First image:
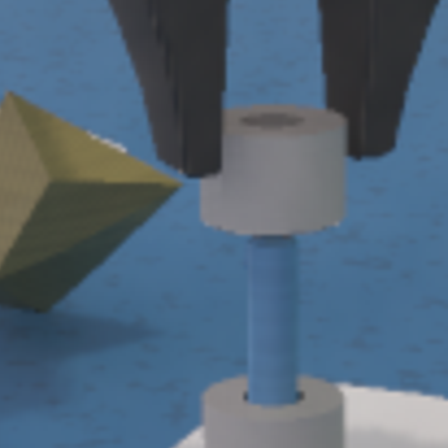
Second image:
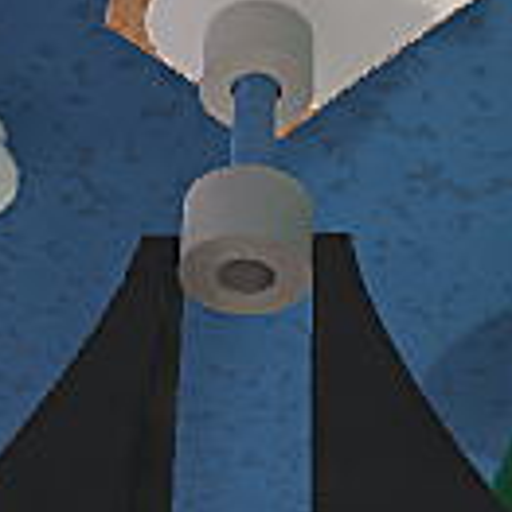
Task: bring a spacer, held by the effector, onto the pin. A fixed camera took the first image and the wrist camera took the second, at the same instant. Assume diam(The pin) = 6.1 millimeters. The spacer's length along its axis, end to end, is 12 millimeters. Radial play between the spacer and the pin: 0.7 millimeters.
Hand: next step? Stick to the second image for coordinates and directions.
It's lined up and straight, so guide it straight on.
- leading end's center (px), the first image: (272, 217)
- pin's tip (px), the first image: (272, 235)
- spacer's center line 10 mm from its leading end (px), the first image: (272, 135)
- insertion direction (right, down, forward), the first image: [0.02, 0.96, 0.27]
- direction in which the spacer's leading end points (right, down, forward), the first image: [0.02, 0.96, 0.27]
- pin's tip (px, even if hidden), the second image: (250, 191)
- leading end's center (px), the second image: (248, 206)
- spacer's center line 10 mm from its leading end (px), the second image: (245, 265)
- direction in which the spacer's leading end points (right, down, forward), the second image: [-0.01, -0.80, 0.60]
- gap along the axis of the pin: 2.3 mm
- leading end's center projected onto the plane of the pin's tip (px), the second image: (249, 193)
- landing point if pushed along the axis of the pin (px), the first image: (272, 236)
